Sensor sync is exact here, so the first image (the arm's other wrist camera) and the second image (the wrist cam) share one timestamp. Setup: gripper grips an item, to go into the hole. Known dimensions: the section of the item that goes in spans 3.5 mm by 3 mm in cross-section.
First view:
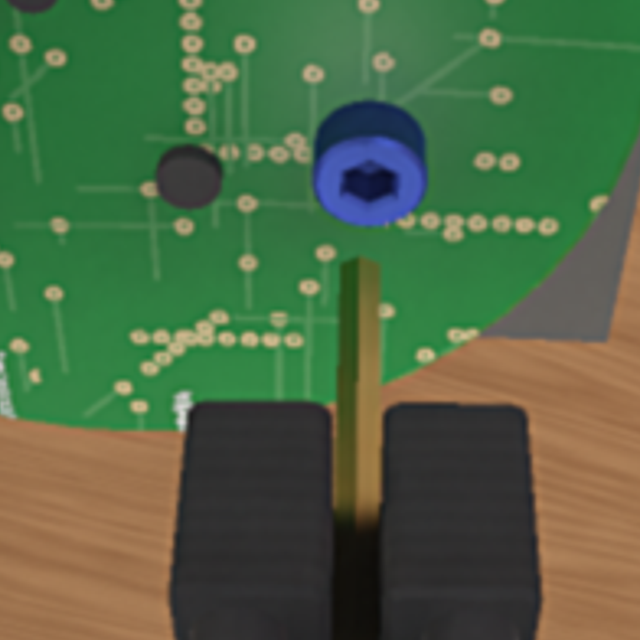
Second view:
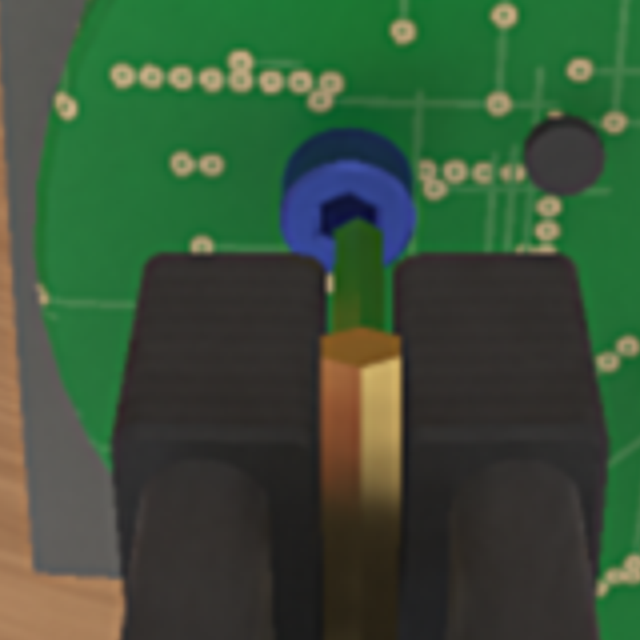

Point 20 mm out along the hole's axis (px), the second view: [345, 406]
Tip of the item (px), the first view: [359, 269]
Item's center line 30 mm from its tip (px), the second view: [360, 504]
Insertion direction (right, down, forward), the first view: [0.02, -0.80, 0.60]
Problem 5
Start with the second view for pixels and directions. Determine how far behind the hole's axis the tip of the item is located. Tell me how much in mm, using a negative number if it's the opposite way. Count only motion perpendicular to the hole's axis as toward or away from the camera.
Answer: -2.7
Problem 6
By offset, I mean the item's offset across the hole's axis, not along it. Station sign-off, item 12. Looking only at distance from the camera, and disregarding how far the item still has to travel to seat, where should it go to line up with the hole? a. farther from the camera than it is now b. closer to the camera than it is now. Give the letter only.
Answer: a
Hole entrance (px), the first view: [369, 185]
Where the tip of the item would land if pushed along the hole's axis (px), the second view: [358, 188]
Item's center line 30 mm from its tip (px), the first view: [354, 627]
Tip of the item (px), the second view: [358, 242]
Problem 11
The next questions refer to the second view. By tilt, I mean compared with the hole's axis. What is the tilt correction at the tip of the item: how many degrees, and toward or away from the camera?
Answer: 7° toward the camera
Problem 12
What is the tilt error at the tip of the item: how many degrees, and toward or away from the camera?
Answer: 7° away from the camera
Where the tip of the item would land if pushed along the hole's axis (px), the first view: [360, 212]
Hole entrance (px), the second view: [347, 223]
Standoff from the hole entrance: 6.6 mm
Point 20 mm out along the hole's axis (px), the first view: [369, 372]
